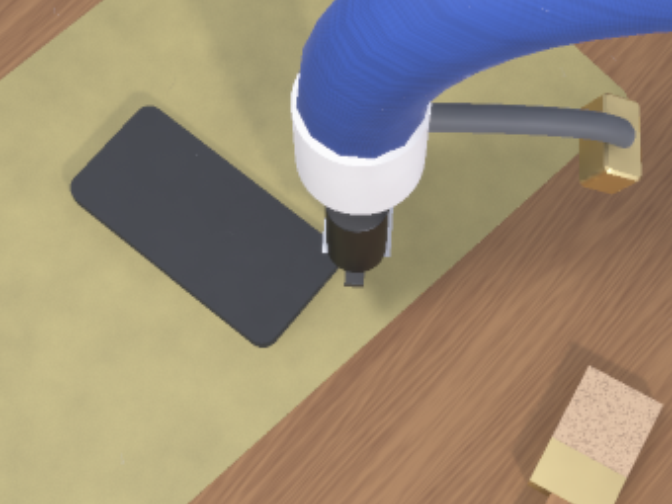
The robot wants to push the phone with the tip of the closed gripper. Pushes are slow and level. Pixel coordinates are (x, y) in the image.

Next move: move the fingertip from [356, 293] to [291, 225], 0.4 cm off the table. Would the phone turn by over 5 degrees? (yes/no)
yes
